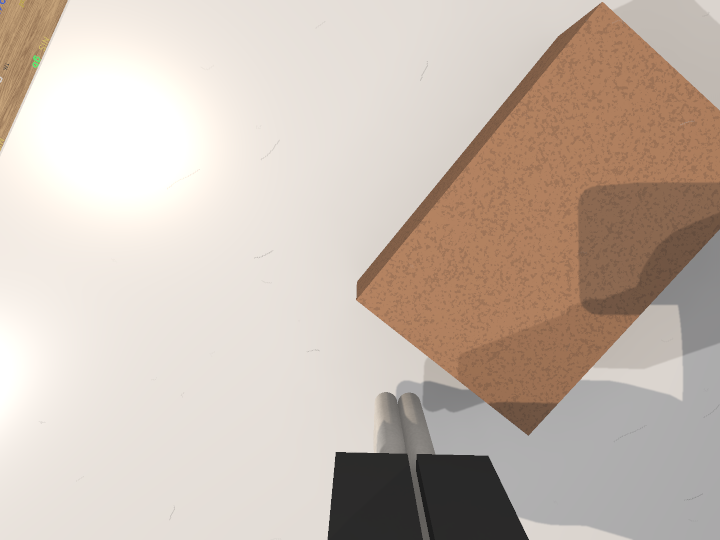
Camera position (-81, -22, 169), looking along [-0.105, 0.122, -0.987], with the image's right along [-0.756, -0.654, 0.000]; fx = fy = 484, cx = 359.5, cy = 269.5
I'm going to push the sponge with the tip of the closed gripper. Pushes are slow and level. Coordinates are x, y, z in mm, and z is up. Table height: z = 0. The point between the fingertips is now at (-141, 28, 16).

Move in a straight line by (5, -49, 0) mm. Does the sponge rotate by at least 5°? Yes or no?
No
